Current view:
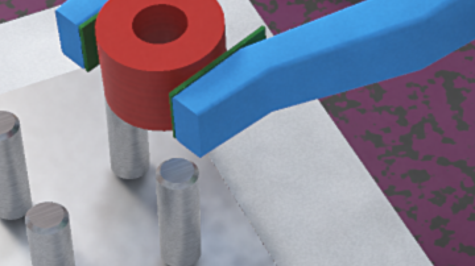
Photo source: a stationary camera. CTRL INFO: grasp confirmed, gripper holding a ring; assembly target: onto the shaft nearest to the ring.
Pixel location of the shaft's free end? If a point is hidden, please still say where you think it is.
[177, 170]
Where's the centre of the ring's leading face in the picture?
[166, 85]
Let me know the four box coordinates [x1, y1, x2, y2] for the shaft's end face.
[159, 157, 194, 183]
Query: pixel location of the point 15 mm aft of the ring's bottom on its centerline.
[161, 42]
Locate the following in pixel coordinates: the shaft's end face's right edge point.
[194, 169]
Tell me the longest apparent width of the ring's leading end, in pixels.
124
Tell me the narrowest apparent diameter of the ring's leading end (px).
90
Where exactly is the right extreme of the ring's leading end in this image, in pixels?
[228, 81]
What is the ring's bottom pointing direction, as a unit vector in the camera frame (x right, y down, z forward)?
[0.06, 0.57, 0.82]
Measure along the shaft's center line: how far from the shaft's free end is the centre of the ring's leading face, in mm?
29 mm
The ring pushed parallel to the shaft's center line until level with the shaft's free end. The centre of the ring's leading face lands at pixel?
[170, 165]
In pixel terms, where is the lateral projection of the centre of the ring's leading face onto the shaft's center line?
[173, 90]
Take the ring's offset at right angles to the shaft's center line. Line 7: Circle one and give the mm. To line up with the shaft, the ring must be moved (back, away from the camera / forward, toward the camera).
Forward, toward the camera, 2 mm
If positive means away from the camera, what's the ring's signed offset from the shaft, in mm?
+2 mm
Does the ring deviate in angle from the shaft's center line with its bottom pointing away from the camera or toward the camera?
away
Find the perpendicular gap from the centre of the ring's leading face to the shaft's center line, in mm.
3
